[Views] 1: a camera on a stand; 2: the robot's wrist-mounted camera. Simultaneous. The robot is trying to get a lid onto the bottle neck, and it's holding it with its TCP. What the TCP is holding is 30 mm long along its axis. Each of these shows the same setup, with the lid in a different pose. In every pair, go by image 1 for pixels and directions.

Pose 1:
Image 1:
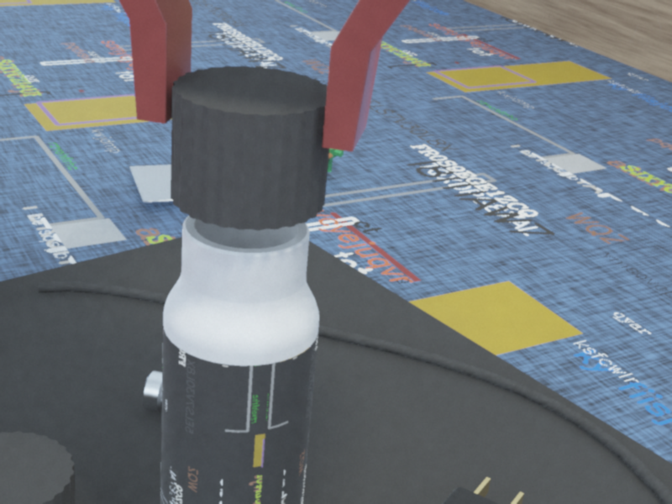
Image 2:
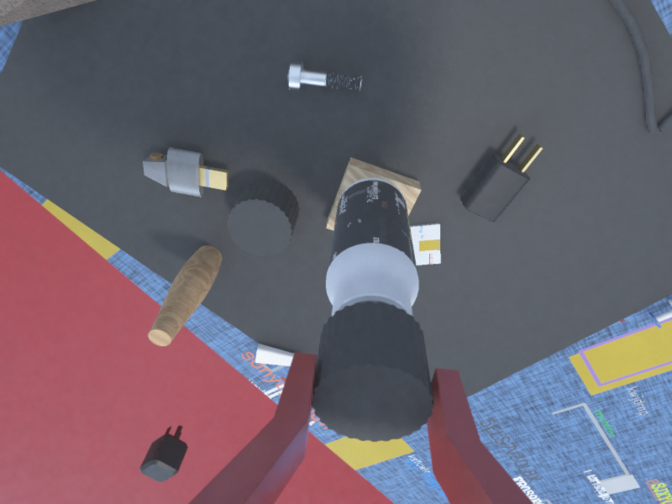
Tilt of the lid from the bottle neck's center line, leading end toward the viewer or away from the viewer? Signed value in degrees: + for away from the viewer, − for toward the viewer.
0

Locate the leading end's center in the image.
x=248, y=197

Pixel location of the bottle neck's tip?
x=246, y=225

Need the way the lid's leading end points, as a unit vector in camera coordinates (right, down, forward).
[-0.09, 0.90, 0.44]

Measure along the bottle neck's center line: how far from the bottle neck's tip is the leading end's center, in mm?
8 mm

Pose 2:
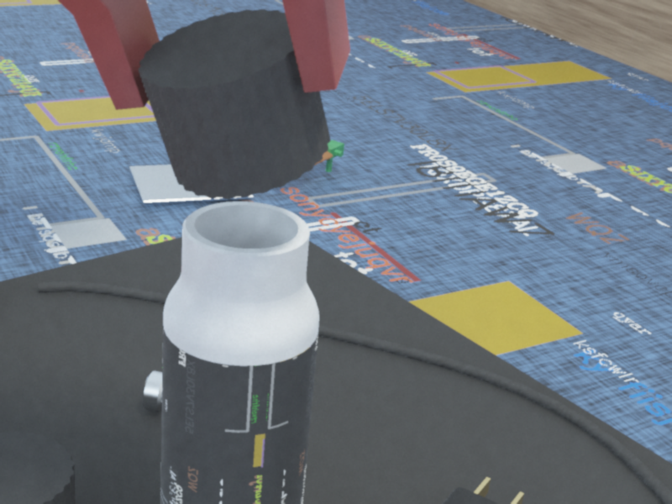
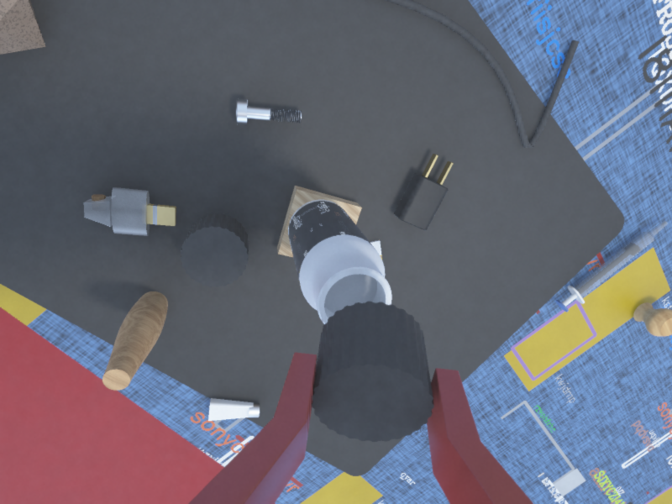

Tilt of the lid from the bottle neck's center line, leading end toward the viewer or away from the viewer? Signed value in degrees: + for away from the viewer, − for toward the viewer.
10

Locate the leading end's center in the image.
x=252, y=153

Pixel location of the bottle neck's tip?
x=246, y=225

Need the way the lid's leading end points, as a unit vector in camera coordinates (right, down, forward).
[0.20, 0.79, 0.58]

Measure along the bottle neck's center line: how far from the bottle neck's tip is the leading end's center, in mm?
23 mm

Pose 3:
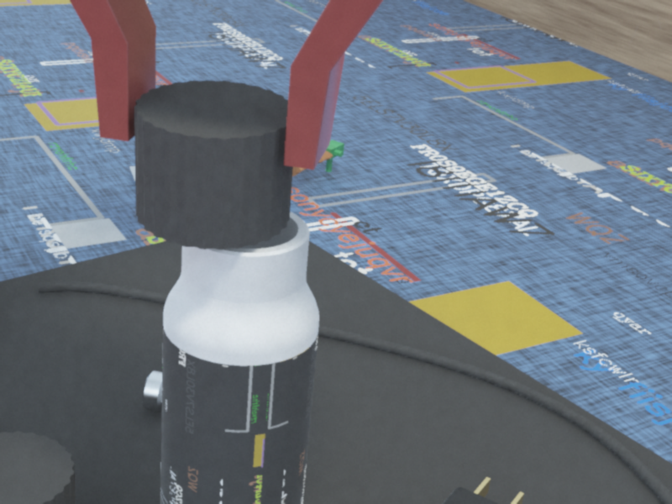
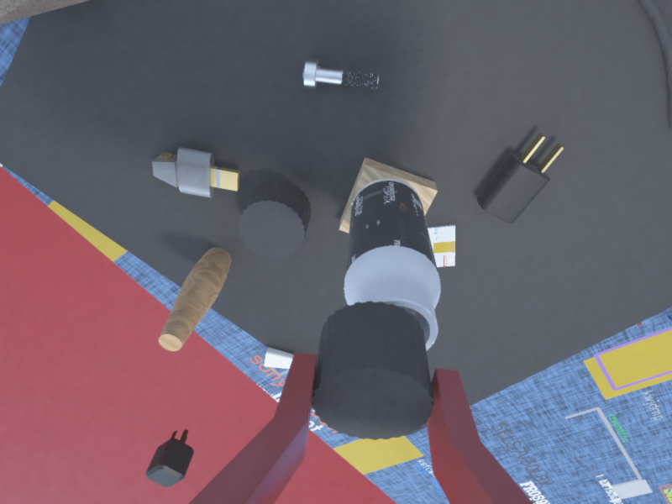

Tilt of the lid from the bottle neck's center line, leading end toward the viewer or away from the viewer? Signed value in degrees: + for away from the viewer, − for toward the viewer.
3

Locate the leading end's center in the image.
x=213, y=212

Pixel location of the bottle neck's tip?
x=246, y=225

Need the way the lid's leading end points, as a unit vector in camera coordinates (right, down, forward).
[-0.08, 0.87, 0.48]

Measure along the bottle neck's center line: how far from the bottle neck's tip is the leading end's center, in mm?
3 mm

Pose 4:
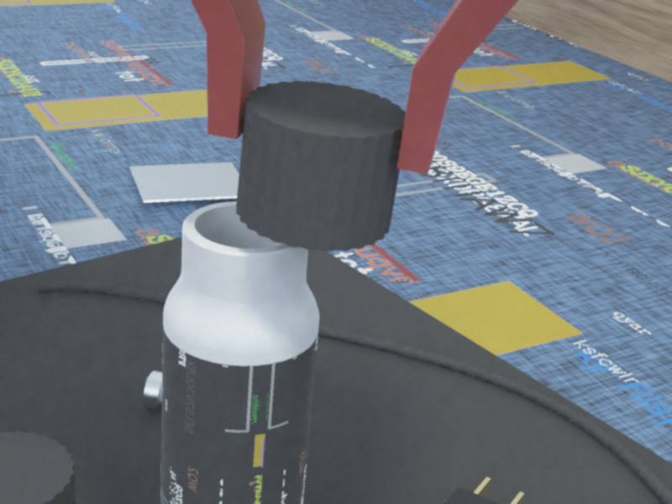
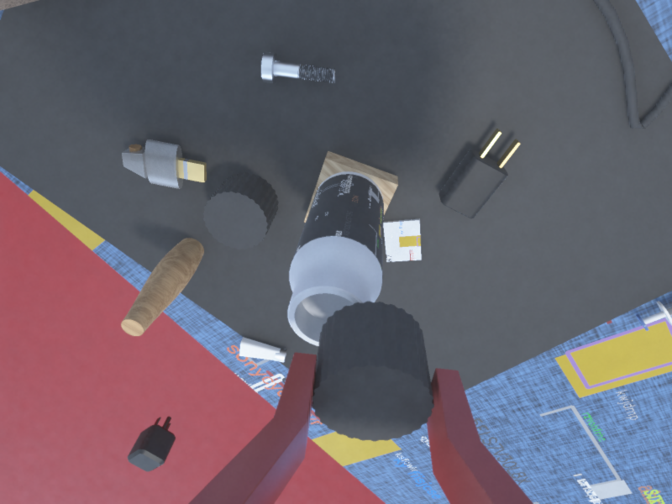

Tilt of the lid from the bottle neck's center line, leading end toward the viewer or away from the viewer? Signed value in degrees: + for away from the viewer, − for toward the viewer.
1

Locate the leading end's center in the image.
x=313, y=215

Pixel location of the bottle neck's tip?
x=246, y=225

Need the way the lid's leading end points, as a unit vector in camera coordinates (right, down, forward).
[-0.13, 0.89, 0.45]

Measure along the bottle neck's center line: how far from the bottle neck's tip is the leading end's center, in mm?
7 mm

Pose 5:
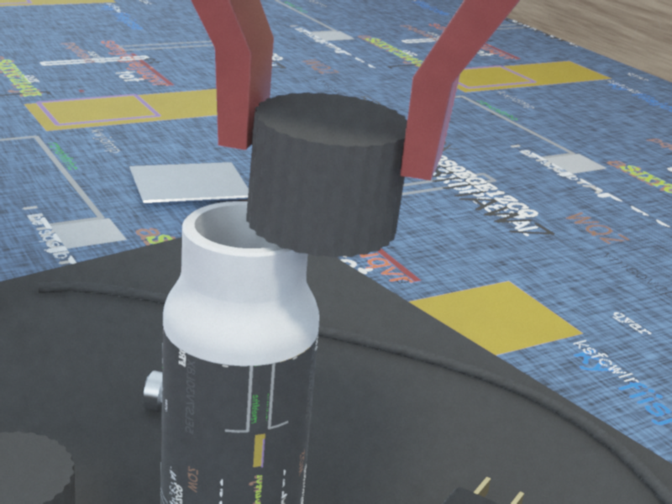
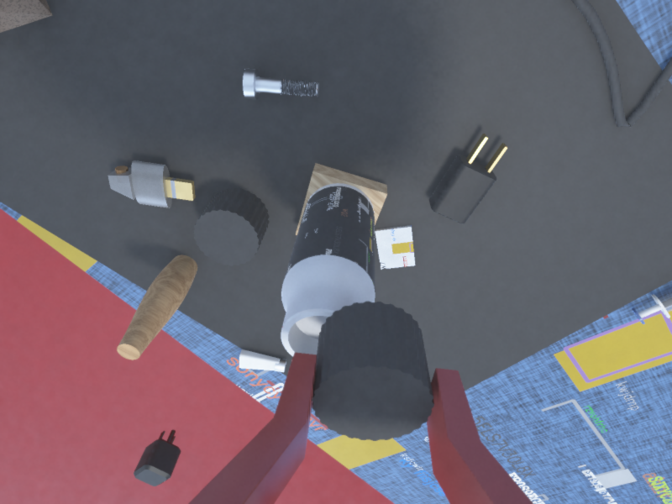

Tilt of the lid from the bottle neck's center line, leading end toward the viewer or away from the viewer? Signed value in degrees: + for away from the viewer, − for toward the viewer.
0

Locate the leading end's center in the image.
x=321, y=222

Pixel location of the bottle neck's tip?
x=246, y=225

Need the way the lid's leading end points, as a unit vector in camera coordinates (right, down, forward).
[-0.11, 0.89, 0.44]

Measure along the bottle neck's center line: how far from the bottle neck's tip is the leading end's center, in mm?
2 mm

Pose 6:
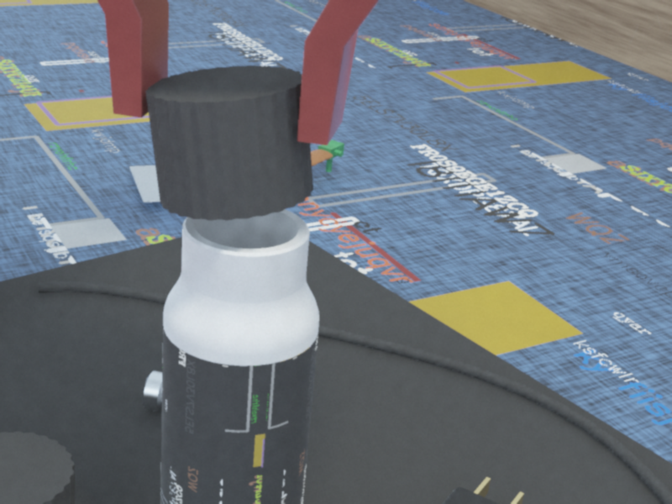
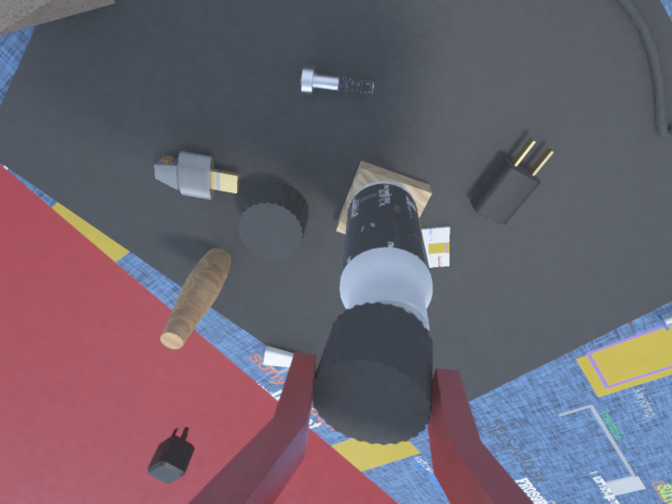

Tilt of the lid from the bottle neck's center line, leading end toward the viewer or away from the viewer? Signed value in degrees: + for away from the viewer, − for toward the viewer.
-4

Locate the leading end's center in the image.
x=237, y=193

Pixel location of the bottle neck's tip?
x=246, y=225

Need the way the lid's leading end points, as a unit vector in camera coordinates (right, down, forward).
[0.06, 0.92, 0.38]

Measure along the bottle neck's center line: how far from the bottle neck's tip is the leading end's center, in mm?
9 mm
